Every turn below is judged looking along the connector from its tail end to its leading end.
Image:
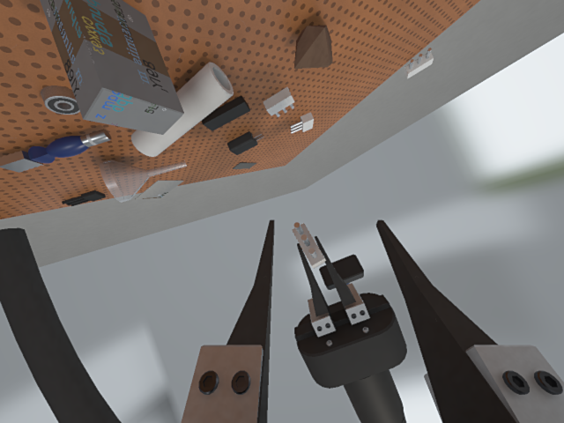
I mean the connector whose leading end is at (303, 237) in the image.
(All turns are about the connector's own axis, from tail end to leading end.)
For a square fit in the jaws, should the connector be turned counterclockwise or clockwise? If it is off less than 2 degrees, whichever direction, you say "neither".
Counterclockwise
